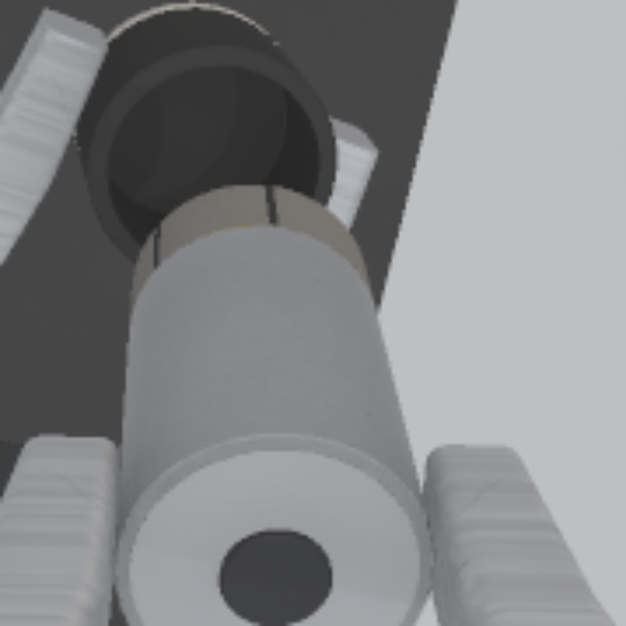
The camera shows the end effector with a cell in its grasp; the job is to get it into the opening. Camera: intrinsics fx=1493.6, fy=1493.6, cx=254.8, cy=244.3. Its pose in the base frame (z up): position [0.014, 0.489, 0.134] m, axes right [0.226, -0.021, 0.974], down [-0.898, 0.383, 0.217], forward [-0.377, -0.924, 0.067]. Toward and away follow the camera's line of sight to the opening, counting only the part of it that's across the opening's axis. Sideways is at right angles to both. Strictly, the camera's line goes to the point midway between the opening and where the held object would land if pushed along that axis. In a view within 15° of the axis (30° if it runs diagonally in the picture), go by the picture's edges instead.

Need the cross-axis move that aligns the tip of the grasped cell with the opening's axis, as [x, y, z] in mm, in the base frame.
[6.2, 0.0, -1.6]
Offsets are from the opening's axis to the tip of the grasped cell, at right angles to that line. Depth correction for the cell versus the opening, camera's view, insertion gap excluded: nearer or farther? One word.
nearer
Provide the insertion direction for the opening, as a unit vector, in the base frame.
[-0.05, -0.98, -0.21]
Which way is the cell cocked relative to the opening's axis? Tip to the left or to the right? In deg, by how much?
Right, 9 degrees
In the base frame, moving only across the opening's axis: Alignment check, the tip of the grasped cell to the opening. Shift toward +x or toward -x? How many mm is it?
+x, 6.2 mm
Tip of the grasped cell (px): (250, 291)
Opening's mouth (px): (214, 170)
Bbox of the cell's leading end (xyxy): [132, 183, 366, 392]
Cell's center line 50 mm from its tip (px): (275, 573)
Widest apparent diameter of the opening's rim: 215 px
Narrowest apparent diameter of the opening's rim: 199 px
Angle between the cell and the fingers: 2 degrees
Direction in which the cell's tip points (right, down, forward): [-0.04, -0.43, 0.90]
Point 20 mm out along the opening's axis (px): (245, 230)
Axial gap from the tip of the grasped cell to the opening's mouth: 22.2 mm
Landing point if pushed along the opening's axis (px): (216, 218)
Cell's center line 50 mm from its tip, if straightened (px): (367, 543)
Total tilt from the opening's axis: 9 degrees
